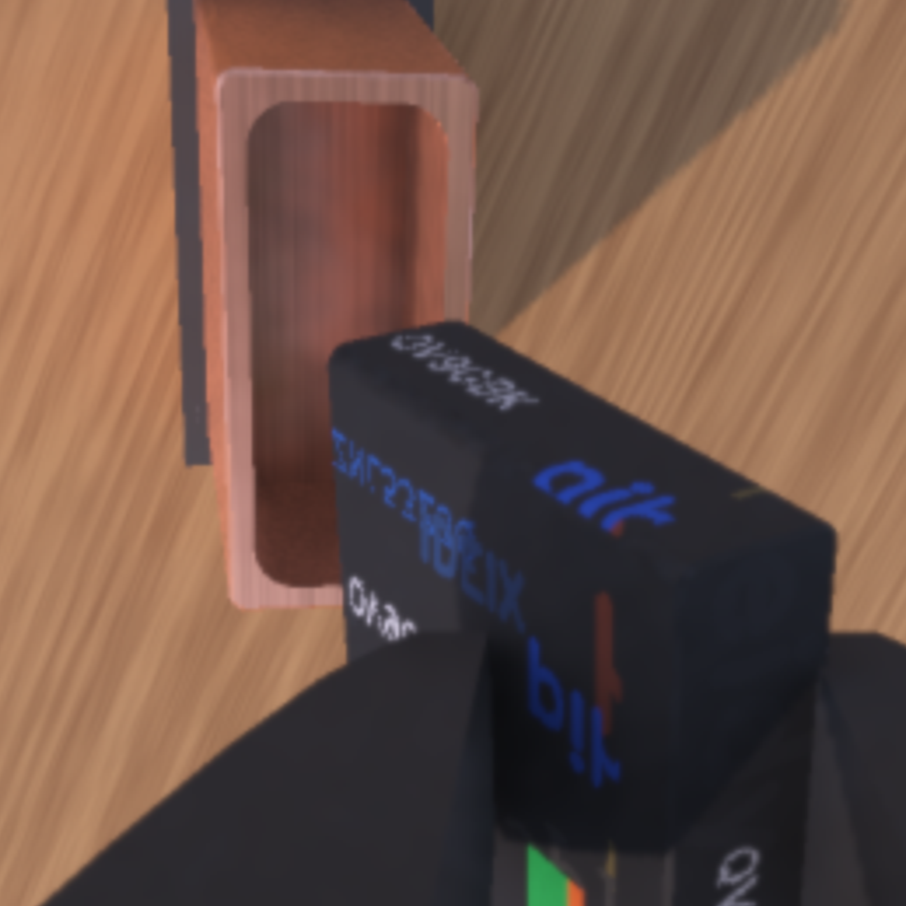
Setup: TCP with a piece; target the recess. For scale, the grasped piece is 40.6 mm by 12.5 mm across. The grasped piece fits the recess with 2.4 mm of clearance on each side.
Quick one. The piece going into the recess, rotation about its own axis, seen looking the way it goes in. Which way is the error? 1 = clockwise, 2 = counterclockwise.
2
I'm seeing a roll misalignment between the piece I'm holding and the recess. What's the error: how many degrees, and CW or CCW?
4° CCW
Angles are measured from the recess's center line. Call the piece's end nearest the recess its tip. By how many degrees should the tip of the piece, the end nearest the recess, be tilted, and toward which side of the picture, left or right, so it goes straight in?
21° to the right
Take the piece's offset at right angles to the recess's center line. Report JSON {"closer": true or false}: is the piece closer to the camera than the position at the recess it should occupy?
{"closer": false}
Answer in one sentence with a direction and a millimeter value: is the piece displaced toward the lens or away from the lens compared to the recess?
It is displaced 9.1 mm away from the lens.
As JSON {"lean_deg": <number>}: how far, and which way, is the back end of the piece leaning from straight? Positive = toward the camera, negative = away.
{"lean_deg": -7}
